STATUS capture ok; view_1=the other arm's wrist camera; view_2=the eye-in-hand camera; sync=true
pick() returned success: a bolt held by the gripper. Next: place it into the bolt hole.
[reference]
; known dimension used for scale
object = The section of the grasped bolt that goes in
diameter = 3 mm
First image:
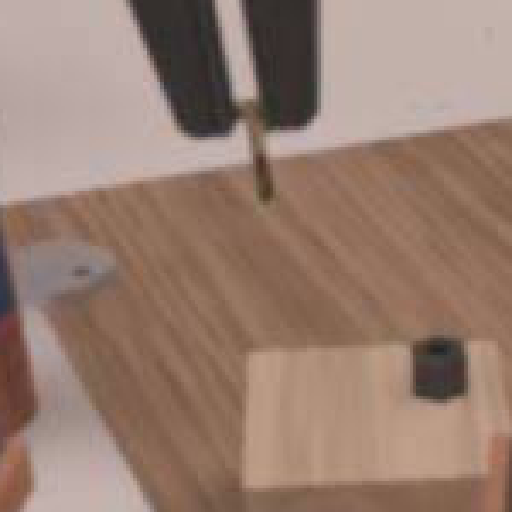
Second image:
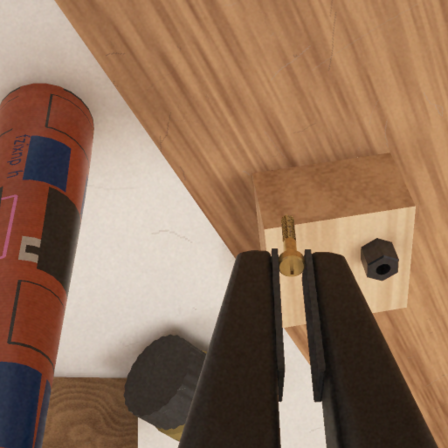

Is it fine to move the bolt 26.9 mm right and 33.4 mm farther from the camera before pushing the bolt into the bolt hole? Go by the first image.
No. That move goes the wrong way. Swing the bolt's rear end 6 degrees right and 7 degrees closer to the camera, pivoting on its tip. Move the bolt 26.9 mm right and 33.4 mm closer to the camera. Then guide it straight in.
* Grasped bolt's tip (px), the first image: (268, 201)
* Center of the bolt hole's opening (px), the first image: (438, 348)
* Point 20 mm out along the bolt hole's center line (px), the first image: (436, 238)
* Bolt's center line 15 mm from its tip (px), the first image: (252, 117)
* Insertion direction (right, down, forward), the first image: [-0.04, 0.85, 0.53]
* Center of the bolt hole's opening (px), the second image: (383, 269)
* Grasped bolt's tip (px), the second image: (287, 219)
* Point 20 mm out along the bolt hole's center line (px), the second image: (403, 323)
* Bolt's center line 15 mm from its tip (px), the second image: (291, 259)
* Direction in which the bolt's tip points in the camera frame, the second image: [-0.04, -0.58, 0.81]
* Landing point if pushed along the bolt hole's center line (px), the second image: (279, 189)
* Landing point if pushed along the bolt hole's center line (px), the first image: (272, 260)
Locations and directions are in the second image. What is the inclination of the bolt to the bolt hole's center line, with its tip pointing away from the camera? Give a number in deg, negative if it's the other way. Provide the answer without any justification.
8
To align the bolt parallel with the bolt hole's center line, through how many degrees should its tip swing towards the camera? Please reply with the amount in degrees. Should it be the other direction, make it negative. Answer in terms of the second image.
8
